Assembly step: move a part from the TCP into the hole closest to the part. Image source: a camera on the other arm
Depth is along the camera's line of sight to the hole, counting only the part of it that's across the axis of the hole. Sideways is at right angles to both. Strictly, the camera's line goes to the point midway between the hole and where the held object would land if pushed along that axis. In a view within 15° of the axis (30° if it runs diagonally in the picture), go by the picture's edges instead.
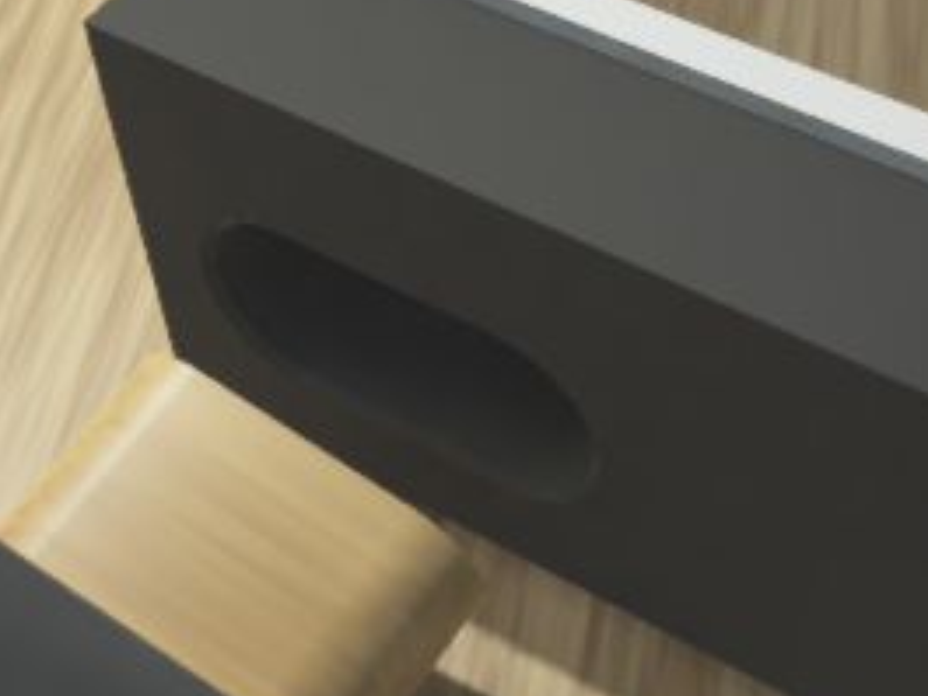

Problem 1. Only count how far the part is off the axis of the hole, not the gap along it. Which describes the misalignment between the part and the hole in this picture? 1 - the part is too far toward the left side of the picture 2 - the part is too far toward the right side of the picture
2
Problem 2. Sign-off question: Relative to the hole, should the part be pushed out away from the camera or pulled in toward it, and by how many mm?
In toward the camera, 2.5 mm
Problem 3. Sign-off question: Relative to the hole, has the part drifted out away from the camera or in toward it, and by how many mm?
Out away from the camera, 2.5 mm
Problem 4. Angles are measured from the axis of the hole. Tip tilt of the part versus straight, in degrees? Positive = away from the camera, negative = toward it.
-8.7°
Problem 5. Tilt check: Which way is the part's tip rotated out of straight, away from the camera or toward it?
The tip is rotated 8.7° toward the camera.
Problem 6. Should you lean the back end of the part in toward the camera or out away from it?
toward
